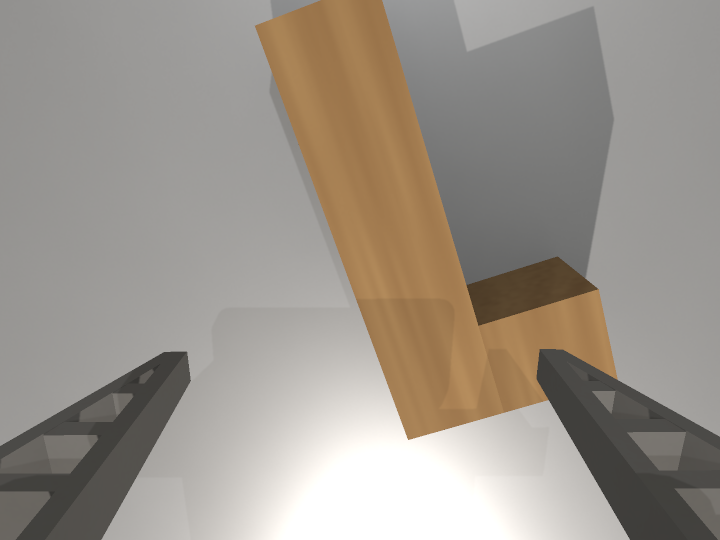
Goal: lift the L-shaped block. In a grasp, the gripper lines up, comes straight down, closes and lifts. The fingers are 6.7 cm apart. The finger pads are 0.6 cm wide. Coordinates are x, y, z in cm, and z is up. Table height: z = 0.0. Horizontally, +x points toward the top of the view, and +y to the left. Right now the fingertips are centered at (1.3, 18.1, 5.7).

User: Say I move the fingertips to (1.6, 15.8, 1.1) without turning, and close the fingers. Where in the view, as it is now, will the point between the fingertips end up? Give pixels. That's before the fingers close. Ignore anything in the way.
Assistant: (447, 271)

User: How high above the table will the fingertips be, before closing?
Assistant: 1.1 cm

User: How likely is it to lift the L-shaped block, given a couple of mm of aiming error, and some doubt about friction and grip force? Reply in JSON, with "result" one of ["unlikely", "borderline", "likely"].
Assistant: {"result": "borderline"}

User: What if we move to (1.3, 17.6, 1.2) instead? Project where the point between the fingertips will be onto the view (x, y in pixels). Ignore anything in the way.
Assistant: (383, 285)

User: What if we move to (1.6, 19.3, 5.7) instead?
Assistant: (300, 352)
